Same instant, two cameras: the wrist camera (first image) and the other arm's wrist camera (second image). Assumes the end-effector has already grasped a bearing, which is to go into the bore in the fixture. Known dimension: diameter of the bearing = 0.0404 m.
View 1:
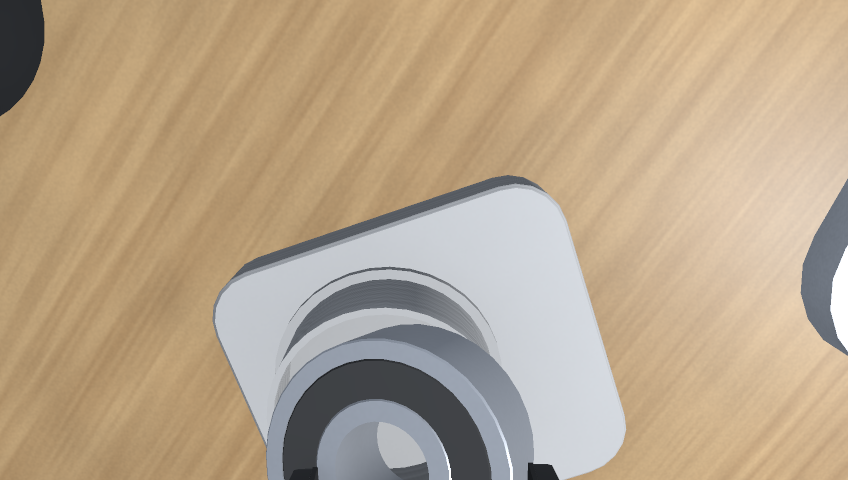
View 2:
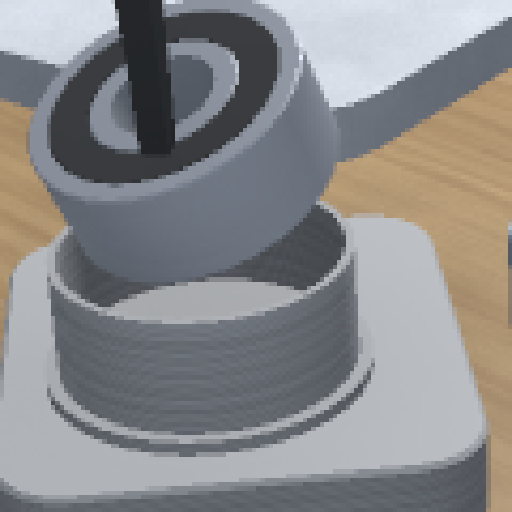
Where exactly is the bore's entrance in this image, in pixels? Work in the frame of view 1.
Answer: [385, 419]
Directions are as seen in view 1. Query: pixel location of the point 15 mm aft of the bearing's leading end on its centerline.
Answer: [384, 469]
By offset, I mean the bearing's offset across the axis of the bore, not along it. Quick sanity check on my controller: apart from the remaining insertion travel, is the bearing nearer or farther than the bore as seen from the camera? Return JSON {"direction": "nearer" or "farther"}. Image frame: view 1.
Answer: {"direction": "nearer"}
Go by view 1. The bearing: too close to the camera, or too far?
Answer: Too close
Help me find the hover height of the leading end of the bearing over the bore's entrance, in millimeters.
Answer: 8.3 mm
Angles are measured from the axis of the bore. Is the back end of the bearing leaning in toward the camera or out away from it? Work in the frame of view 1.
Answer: toward
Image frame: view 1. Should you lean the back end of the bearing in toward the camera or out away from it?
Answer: away
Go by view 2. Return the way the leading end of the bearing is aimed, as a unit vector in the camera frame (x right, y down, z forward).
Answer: [0.33, 0.69, 0.64]
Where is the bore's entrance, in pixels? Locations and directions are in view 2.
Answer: [200, 247]
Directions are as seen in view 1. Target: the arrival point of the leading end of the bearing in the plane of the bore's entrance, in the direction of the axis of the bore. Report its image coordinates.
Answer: [417, 416]
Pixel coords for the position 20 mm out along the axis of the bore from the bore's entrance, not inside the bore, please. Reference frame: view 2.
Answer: [189, 117]
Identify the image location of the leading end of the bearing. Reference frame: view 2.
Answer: [205, 176]
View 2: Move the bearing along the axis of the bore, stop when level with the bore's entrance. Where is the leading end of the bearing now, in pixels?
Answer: [209, 228]
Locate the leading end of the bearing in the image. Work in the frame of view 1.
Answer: [417, 440]
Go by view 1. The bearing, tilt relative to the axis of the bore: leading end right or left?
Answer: right
